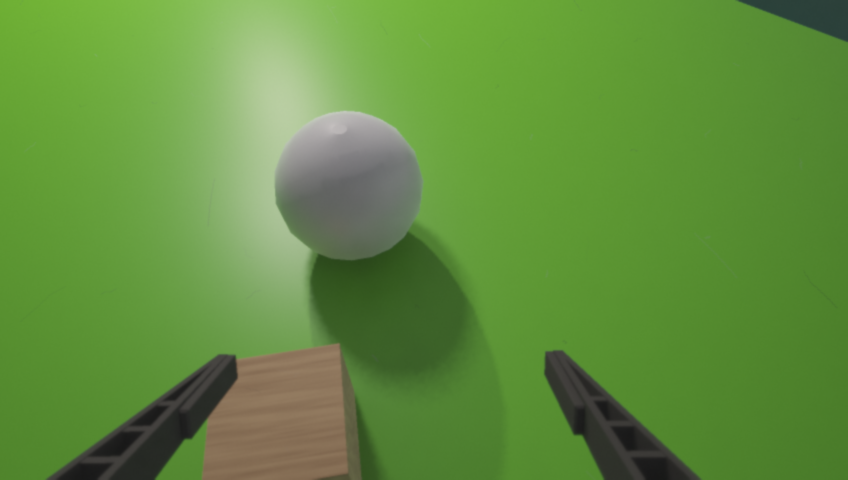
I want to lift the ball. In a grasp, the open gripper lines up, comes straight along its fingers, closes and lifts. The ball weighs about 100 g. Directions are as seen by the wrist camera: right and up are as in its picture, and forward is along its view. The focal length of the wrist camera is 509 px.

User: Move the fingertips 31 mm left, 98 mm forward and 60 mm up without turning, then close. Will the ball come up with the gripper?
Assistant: Yes.
